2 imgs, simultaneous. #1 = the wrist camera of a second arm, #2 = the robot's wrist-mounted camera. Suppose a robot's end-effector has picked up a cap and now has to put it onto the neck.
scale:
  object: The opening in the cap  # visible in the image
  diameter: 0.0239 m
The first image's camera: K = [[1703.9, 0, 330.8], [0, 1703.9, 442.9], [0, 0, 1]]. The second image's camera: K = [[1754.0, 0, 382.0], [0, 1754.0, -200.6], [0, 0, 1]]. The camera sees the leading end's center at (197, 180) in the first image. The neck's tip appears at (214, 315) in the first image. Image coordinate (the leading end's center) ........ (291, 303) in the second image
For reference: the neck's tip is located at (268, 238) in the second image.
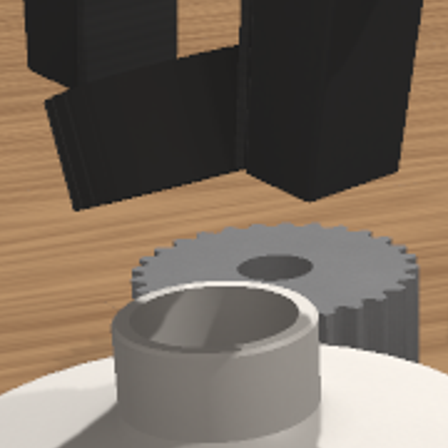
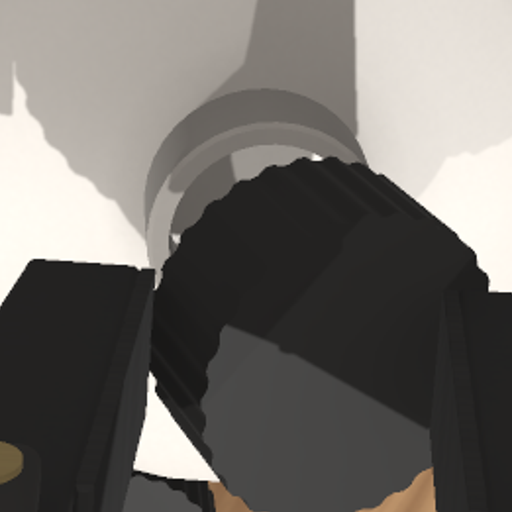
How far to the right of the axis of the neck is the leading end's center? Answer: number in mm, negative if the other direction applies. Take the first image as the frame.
-1

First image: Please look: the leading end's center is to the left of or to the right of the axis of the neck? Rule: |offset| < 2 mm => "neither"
neither

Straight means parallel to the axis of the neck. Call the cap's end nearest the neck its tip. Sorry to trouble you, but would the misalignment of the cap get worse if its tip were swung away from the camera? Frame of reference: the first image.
No

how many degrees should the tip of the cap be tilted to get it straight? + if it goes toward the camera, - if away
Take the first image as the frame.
-17.3°

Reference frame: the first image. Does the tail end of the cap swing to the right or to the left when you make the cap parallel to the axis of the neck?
right

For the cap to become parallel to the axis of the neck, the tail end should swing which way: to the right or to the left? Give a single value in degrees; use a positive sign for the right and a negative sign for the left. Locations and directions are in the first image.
11.1
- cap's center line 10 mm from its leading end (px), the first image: (173, 88)
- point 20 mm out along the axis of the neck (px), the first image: (203, 140)
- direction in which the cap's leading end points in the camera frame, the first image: [0.25, 0.96, 0.15]
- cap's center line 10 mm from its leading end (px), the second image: (344, 358)
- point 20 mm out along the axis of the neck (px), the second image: (290, 334)
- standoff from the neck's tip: 16 mm
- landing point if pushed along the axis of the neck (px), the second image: (273, 231)
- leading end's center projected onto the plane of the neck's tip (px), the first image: (206, 316)

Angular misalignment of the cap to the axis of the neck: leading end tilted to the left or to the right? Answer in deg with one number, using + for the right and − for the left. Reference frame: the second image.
-18.7

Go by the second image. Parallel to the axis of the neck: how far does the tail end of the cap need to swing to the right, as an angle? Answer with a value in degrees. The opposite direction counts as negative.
-18.7

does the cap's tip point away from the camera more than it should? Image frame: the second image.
no

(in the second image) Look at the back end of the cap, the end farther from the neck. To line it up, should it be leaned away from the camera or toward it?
Toward it
